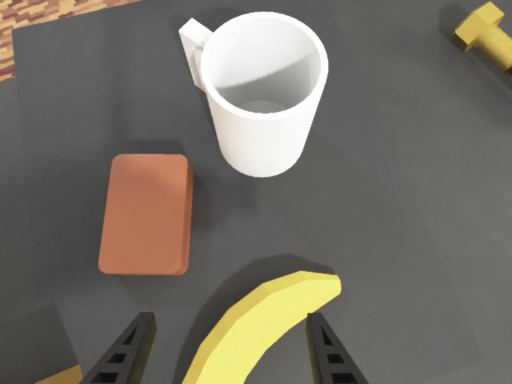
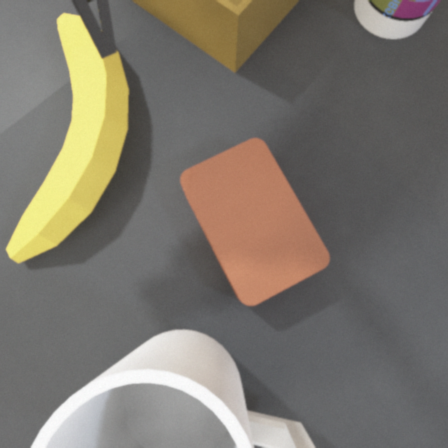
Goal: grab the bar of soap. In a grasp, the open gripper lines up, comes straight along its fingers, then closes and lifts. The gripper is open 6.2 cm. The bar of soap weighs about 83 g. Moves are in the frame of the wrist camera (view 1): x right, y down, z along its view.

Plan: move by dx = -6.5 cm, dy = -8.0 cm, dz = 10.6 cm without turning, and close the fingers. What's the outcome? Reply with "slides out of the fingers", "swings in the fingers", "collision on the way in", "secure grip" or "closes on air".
secure grip
